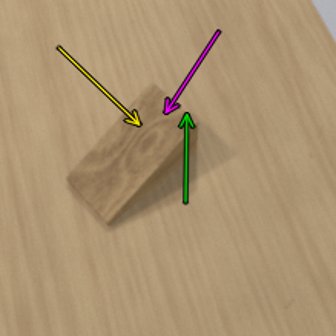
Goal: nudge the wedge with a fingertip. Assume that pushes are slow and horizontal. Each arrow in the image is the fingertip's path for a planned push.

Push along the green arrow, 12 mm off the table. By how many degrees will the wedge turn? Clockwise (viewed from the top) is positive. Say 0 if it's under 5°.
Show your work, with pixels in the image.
The push goes from [185, 202] to [186, 114].
In the image, it goes mostly up.
The center of mass is at [142, 147]. Projected to the push's height, it's at [142, 141].
The push's line passes right of the center of mass.
Pushing up, right of the center of mass, turns it counterclockwise.
Answer: -37
